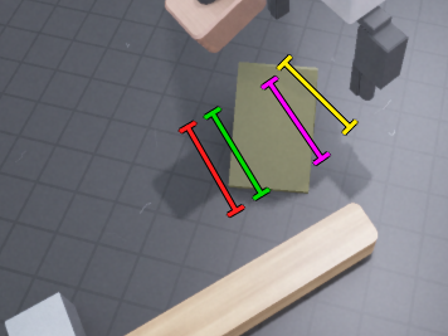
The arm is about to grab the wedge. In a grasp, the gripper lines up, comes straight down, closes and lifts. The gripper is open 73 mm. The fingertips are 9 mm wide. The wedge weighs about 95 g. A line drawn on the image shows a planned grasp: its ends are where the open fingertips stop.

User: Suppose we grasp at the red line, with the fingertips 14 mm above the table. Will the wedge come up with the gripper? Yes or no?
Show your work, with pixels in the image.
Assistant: Open fingertips: (187, 127) and (235, 210)
Way in: clear.
Between the pads: nothing. They close 12 mm to the side of it.
Answer: No
